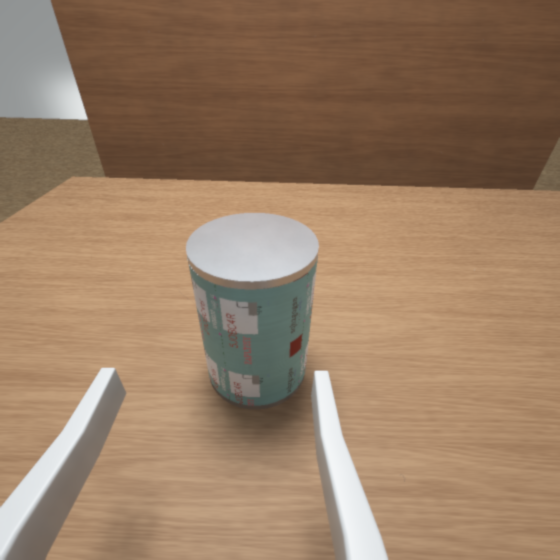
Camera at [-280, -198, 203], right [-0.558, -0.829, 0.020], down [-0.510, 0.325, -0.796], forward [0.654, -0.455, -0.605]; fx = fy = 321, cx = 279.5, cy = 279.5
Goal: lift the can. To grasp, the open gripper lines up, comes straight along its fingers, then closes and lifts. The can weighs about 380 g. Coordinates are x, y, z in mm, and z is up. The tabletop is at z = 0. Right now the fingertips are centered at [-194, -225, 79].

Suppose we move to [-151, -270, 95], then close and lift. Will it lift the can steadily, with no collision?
Yes.

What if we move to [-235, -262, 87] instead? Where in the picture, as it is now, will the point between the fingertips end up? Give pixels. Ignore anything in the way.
[344, 401]

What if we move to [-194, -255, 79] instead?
[274, 353]
